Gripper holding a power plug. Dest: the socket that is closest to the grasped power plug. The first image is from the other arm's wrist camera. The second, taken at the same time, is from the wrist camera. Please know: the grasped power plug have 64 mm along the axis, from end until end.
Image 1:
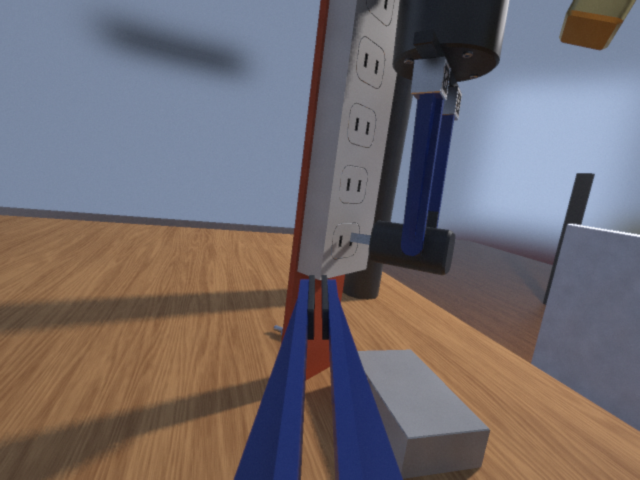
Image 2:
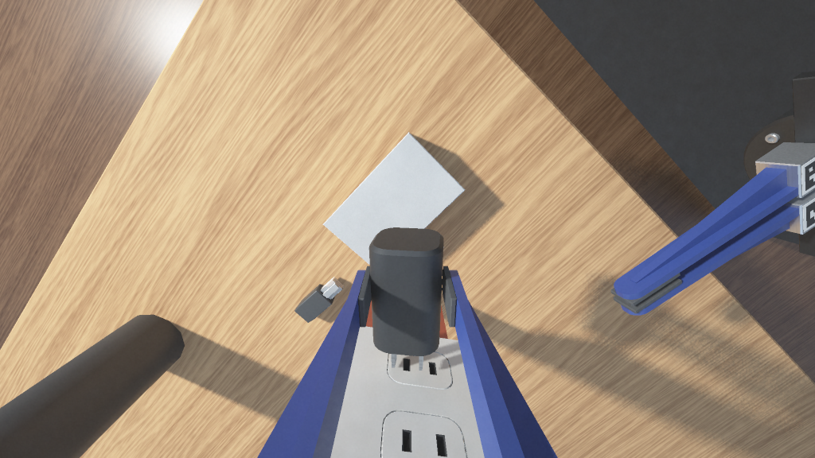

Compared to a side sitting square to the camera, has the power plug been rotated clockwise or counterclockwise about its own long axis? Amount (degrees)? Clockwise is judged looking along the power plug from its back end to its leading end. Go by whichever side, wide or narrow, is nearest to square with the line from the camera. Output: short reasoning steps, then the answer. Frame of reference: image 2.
Across its leading end, its midline runs from (392, 363) to (422, 366)
Square to the camera, that would run from (392, 364) to (422, 364)
So it's rolled about 7° clockwise
=> 7° clockwise
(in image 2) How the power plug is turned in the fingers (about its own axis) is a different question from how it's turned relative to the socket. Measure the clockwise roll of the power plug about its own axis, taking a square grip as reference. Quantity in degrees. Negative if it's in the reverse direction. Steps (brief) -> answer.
Across its leading end, its midline runs from (392, 363) to (422, 366)
Square in the fingers, that would run from (392, 364) to (422, 364)
So it's rolled about 7° clockwise
=> 7
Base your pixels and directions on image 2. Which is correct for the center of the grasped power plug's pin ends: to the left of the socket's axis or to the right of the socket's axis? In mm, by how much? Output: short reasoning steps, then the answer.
Leading end at (407, 364), socket at (419, 366)
Gap along the axis ≈ 2.2 mm
Pushed straight in, it lands at (406, 368)
Its miss has a component of 12.2 px left
Scale that way ≈ 2.12 px/mm
Offset = 12.2 / 2.12 = 5.8 mm
=> 5.8 mm left
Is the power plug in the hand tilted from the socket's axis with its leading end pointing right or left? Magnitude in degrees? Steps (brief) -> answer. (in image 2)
Leading end at (407, 364)
50 mm back along its center line: (407, 268)
If it were straight, that would be at (428, 268)
The difference has a component of 20.1 px left
At about 2.4 px/mm, that's 20.1 / 2.4 = 8.4 mm
Its back end leans asin(8.4 / 50) = 10° that way, so its leading end points right
=> 10° right
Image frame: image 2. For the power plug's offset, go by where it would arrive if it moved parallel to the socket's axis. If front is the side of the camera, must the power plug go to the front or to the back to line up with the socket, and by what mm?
To the back, 3.6 mm.
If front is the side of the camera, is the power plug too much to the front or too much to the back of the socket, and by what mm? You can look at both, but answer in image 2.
Too much to the front, 3.6 mm.
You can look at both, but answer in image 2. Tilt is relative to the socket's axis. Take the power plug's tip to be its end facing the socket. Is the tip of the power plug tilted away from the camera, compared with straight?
Yes
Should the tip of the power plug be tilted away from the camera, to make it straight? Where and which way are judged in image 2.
No
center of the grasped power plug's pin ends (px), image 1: (354, 237)
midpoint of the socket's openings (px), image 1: (346, 240)
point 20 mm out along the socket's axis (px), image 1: (370, 247)
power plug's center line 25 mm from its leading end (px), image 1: (388, 243)
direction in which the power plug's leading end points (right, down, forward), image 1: [-0.86, -0.15, 0.49]
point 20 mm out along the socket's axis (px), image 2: (427, 331)
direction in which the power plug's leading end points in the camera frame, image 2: [0.00, 0.94, 0.34]
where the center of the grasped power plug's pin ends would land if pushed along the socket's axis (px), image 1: (351, 236)
